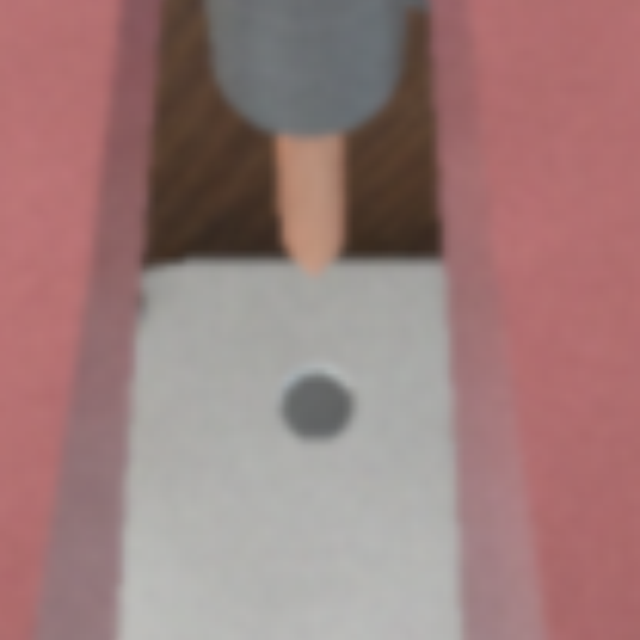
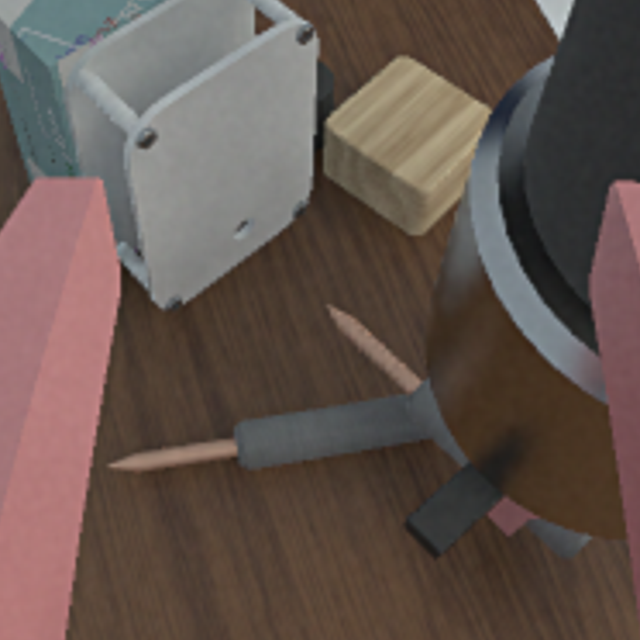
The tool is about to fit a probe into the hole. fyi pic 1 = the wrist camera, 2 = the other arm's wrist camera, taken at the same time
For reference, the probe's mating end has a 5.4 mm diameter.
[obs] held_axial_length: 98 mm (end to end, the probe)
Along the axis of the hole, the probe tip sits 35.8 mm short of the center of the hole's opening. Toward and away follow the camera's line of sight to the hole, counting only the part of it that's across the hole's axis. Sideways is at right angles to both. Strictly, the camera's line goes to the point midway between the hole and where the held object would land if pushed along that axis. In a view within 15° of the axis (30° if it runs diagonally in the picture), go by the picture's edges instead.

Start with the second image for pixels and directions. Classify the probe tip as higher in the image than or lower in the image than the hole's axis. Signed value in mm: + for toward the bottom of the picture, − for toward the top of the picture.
-0.2
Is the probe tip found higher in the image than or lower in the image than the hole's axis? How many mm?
higher, 0.2 mm
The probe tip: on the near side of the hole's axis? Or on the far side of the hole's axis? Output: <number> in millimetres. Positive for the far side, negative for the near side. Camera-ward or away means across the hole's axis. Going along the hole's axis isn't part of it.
-0.9
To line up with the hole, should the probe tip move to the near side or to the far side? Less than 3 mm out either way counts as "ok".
ok
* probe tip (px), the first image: (314, 272)
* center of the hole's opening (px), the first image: (317, 402)
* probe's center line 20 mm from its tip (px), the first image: (311, 169)
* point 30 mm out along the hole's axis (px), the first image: (313, 288)
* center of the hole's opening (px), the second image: (244, 229)
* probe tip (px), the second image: (326, 305)
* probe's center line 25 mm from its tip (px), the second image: (388, 363)
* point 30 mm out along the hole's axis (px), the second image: (313, 293)
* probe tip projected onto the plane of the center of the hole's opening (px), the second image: (244, 227)
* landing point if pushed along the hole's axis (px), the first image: (318, 411)
